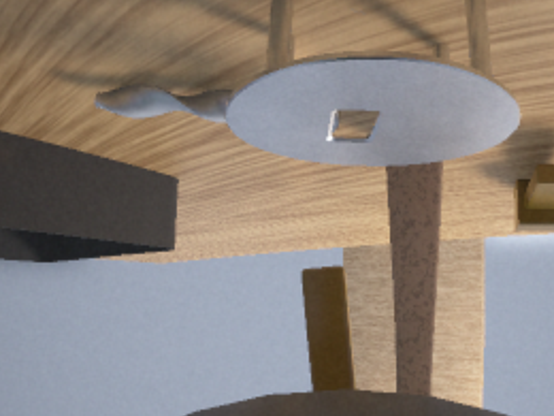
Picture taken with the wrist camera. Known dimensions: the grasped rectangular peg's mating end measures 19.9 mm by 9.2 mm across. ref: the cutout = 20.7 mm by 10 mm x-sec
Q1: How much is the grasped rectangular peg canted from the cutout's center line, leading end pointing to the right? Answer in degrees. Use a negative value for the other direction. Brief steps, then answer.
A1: Leading end at (324, 269)
20 mm back along its center line: (332, 356)
If it were straight, that would be at (324, 356)
The difference has a component of 8.6 px to the right
At about 4.34 px/mm, that's 8.6 / 4.34 = 2.0 mm
Its tail end leans asin(2.0 / 20) = 6° that way, so its leading end points to the left
Answer: -6
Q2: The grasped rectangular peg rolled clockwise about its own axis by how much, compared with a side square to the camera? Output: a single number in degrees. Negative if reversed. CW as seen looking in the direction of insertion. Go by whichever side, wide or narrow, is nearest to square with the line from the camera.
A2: -3
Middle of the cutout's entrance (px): (353, 127)
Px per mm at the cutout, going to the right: 4.2
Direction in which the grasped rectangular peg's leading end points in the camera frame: [-0.09, -1.00, 0.00]
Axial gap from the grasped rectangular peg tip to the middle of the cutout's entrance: 34.2 mm
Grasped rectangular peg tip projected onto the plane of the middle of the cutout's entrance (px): (327, 128)
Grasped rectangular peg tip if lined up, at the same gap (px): (352, 269)
